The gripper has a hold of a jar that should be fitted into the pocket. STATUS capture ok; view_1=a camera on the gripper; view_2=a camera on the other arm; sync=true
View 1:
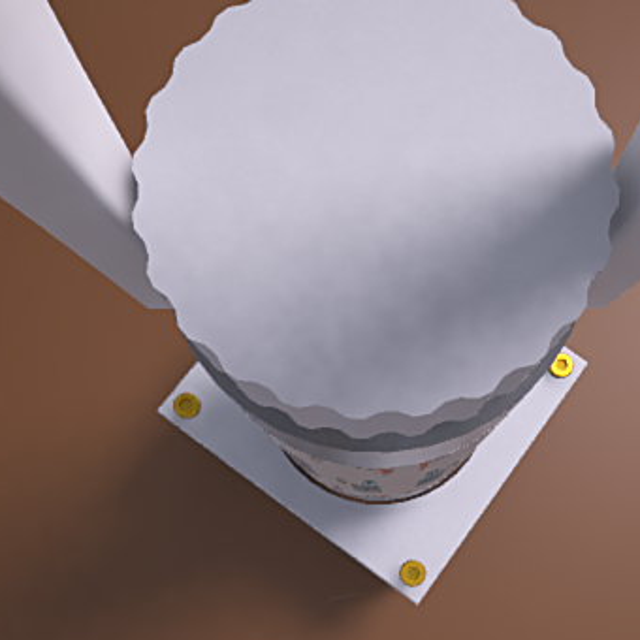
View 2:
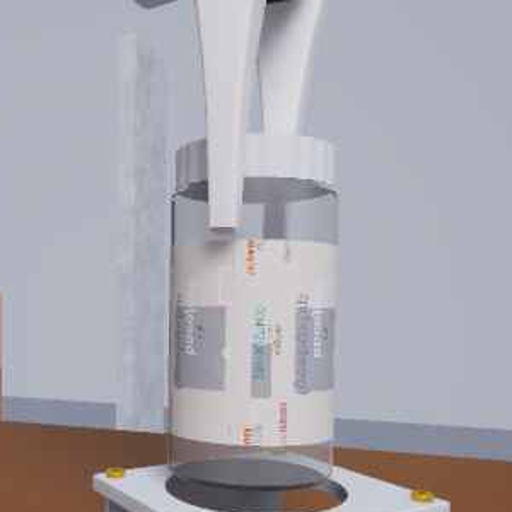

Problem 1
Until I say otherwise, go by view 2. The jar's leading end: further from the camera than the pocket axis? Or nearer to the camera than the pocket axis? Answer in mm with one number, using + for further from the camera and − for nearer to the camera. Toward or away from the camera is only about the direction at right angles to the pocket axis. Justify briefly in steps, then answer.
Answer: View 2: lower end at (248, 472), pocket at (254, 486)
View 1: lower end at (379, 397), pocket at (379, 393)
Let g be the gap along the axis, d the offset away from view 2's camera, and s the offset to the right in view 2
s ≈ -2.0 mm
In view 2 it looks 4.3 mm out along the axis: 0.96 g + 0.28 d = 4.3
In view 1 it looks 0.4 mm across the axis (right is positive): -0.9 d - 0.43 s = 0.4
Solving: g = 4.3 mm, d = 0.5 mm
Answer: +0.5
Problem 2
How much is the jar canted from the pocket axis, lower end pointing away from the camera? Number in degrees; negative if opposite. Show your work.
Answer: If it were straight, the jar would be seen about 75° from end-on
It's seen about 78° from end-on
Its back end leans 78 - 75 = 3° further from the camera, so its lower end points nearer to the camera
Answer: -3
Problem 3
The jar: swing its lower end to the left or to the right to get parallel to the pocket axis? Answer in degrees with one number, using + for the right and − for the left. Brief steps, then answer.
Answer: Lower end at (248, 472)
50 mm back along its center line: (251, 315)
If it were straight, that would be at (251, 315)
The difference has a component of 0.1 px to the left
At about 3.23 px/mm, that's 0.1 / 3.23 = 0.0 mm
Its back end leans asin(0.0 / 50) = 0° that way
Answer: 0
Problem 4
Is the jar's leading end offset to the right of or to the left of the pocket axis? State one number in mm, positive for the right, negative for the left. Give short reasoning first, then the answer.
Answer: Lower end at (248, 472), pocket at (254, 486)
Gap along the axis ≈ 4.3 mm
Pushed straight in, it lands at (248, 486)
Its miss has a component of 6.4 px to the left
Scale that way ≈ 3.19 px/mm
Offset = 6.4 / 3.19 = 2.0 mm
Answer: -2.0
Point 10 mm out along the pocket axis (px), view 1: (380, 383)
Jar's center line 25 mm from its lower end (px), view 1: (379, 371)
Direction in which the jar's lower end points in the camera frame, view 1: [0.00, 0.14, 0.99]
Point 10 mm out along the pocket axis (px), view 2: (255, 455)
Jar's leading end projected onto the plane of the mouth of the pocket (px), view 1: (379, 401)
